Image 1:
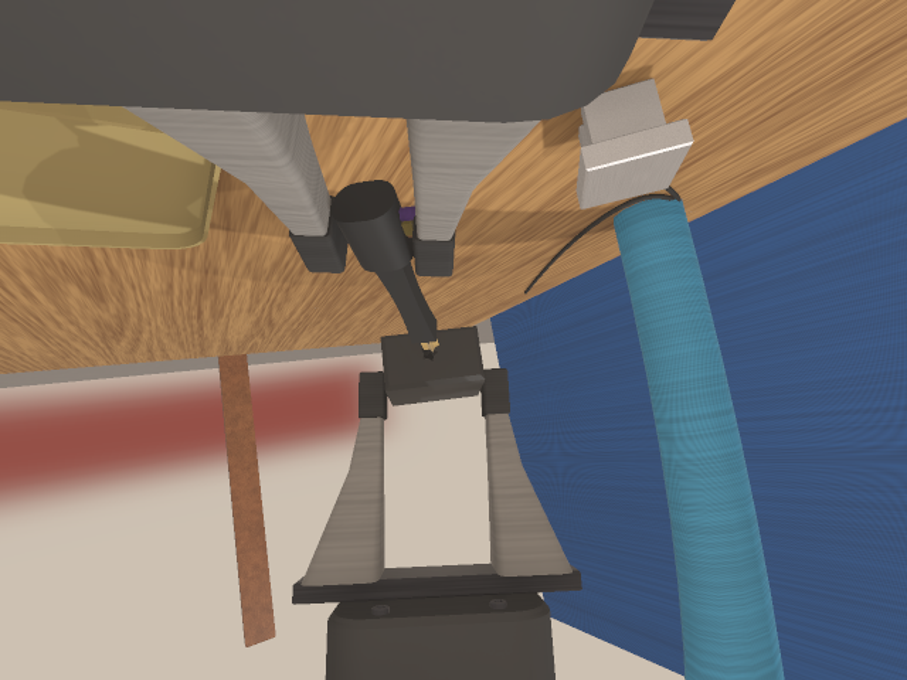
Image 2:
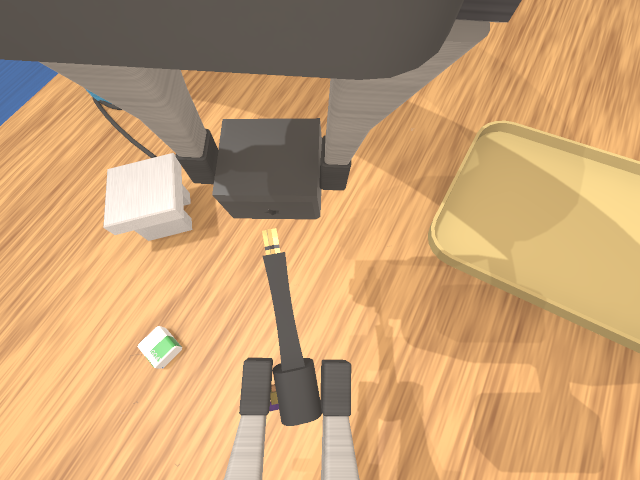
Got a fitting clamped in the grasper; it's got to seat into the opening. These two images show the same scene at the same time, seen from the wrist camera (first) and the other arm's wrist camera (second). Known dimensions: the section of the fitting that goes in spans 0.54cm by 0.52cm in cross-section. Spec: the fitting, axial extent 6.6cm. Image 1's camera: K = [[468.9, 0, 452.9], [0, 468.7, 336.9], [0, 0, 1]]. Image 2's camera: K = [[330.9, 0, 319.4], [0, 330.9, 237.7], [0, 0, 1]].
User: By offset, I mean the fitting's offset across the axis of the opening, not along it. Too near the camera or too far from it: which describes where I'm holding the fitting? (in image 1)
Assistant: Too far from it.
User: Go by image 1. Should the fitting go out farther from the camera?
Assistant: No
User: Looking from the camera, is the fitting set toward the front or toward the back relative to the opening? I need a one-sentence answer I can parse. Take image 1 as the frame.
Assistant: It is set toward the back.
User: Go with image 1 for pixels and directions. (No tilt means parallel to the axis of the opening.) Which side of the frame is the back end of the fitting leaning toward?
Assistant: Left
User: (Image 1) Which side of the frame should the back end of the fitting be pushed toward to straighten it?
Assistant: Right
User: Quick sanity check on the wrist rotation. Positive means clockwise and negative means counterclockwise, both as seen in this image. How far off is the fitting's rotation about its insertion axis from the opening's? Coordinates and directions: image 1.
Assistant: 9°
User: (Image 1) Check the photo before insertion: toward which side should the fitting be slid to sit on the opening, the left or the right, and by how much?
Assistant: The left, 0.8 mm
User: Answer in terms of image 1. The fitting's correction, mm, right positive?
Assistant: -0.8 mm
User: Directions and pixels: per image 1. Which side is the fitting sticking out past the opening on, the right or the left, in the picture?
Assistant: right
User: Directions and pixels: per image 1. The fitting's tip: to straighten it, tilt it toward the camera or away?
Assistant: Away, by 13°.
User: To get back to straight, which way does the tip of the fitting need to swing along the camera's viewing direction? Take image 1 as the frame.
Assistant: Away from the camera
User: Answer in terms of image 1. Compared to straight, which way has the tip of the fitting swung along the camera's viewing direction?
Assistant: Toward the camera
